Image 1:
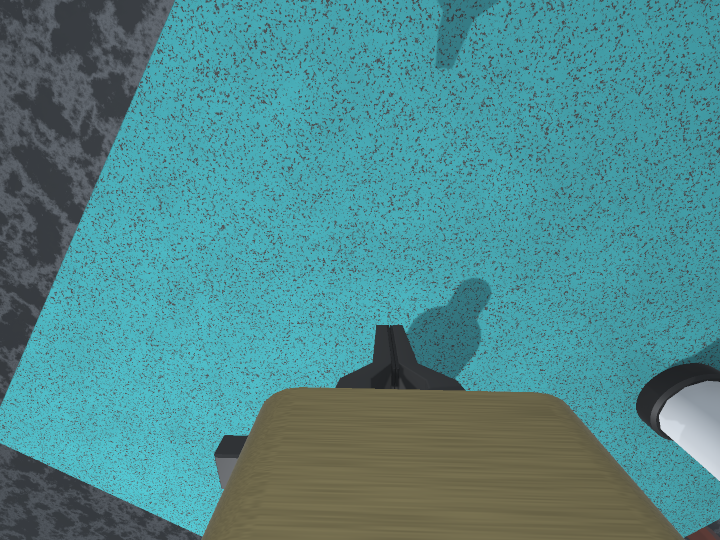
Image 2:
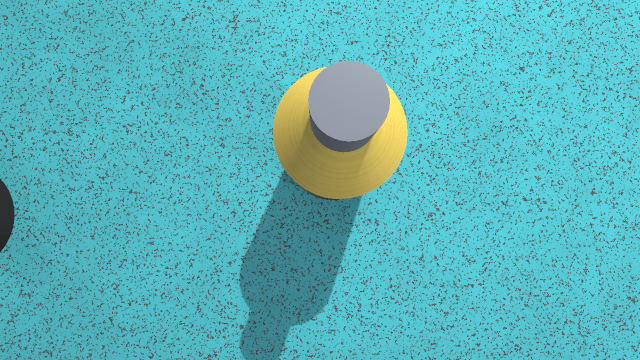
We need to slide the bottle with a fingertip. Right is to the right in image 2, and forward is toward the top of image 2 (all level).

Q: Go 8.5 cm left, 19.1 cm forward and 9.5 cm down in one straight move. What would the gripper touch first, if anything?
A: The bottle
